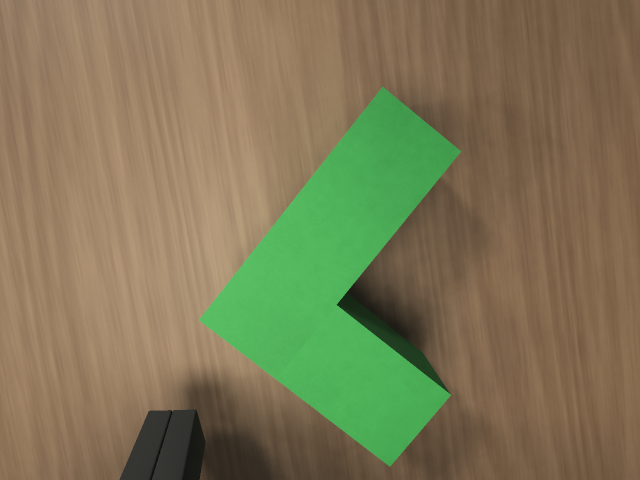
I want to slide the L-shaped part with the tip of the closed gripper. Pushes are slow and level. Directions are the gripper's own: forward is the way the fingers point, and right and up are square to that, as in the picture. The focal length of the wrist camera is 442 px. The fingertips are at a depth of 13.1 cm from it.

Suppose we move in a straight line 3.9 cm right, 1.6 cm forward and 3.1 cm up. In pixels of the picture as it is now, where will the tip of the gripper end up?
(306, 307)

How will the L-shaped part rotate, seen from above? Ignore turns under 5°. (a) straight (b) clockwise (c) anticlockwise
a
